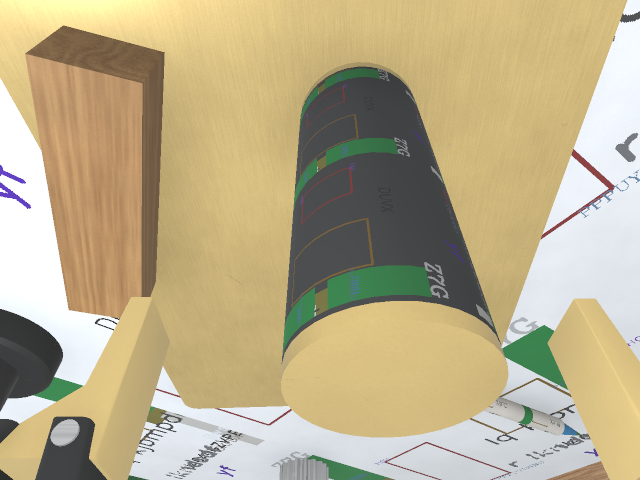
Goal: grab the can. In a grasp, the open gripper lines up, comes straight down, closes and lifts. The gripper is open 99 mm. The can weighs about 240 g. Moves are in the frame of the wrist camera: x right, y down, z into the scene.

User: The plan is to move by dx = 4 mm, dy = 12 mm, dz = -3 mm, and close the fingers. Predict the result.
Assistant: It's held firmly, and lifts cleanly.
